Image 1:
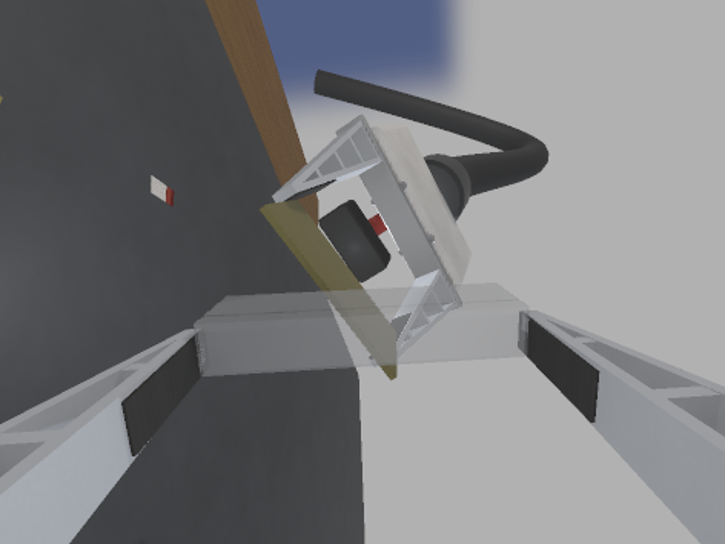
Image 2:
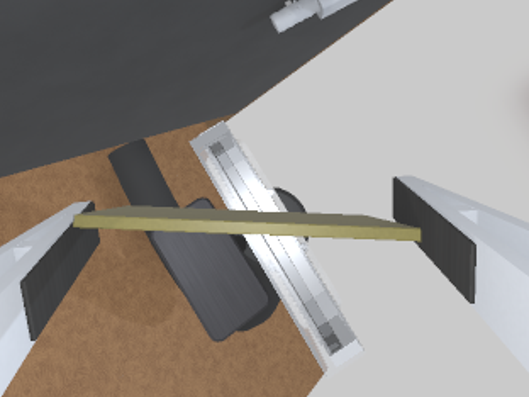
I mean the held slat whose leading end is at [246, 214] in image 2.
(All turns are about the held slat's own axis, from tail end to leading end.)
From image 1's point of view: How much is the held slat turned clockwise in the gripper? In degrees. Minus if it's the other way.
-7
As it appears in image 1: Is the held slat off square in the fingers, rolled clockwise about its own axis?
No
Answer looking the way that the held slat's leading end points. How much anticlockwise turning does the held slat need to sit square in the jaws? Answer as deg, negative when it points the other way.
7
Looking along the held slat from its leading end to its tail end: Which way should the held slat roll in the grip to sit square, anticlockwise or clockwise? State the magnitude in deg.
Clockwise, 7 degrees
